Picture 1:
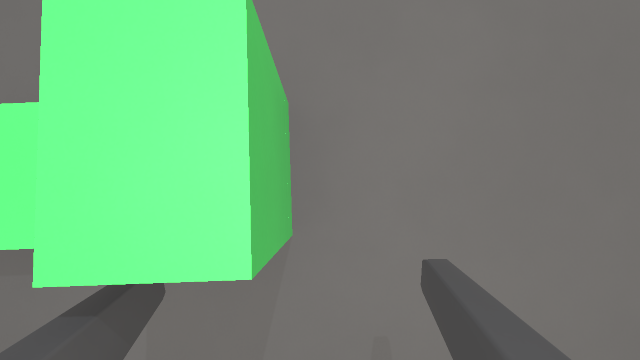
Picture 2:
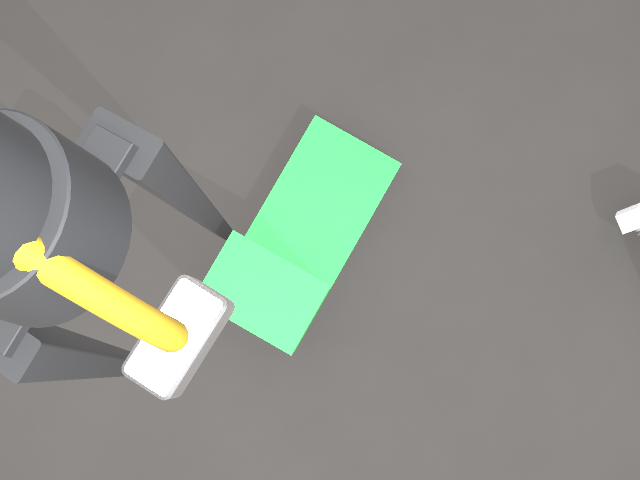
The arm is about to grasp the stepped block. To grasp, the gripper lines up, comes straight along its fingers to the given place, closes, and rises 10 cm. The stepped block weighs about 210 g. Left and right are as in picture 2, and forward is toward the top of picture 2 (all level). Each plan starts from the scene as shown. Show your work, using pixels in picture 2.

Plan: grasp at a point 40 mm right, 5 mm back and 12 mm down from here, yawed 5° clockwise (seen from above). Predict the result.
Open fingertips: (219, 365) and (299, 252)
Their height above the table: 26 mm
Way in: clear.
The fingers overlap it by 51 mm from their tips.
Width at the pads: 42 mm
Once gripped, the pads press on it head-on.
Weight: about 210 g
Center of mass: (282, 268)
The pads can hold that.
Answer: It's held firmly, and lifts cleanly.

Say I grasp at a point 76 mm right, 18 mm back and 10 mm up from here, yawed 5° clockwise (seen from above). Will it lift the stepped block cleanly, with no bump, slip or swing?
Open fingertips: (284, 391) and (366, 272)
Their height above the table: 47 mm
Way in: clear.
The fingers overlap it by 28 mm from their tips.
Width at the pads: 40 mm
Once gripped, the pads press on it head-on.
Weight: about 210 g
Center of mass: (282, 268)
The pads can hold that.
Answer: Yes

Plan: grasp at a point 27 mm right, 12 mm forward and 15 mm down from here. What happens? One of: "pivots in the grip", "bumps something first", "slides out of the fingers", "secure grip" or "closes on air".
Open fingertips: (202, 338) and (271, 220)
Their height above the table: 23 mm
Way in: clear.
The fingers overlap it by 44 mm from their tips.
Width at the pads: 40 mm
Once gripped, the pads press on it head-on.
Weight: about 210 g
Center of mass: (282, 268)
The pads can hold that.
Answer: secure grip

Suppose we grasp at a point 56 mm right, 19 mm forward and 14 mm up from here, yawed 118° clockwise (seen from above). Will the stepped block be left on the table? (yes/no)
Open fingertips: (250, 201) and (326, 323)
Their height above the table: 51 mm
Way in: clear.
The fingers overlap it by 23 mm from their tips.
They meet a corner or a slope.
That's too steep for friction to hold.
Answer: yes

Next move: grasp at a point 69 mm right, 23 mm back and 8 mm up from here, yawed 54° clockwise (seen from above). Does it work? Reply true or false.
Open fingertips: (240, 347) and (383, 333)
Their height above the table: 45 mm
Way in: a finger hits the stepped block at (231, 321).
Answer: false

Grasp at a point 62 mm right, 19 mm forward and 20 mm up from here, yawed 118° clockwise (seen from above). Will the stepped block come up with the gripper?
Open fingertips: (259, 199) and (336, 323)
Their height above the table: 58 mm
Way in: clear.
The fingers overlap it by 15 mm from their tips.
They meet a corner or a slope.
That's too steep for friction to hold.
Answer: No

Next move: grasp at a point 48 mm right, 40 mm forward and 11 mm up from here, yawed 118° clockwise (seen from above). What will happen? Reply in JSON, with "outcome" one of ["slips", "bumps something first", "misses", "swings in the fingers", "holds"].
Open fingertips: (235, 163) and (310, 284)
Their height above the table: 48 mm
Way in: a finger hits the stepped block at (327, 284).
Answer: {"outcome": "bumps something first"}
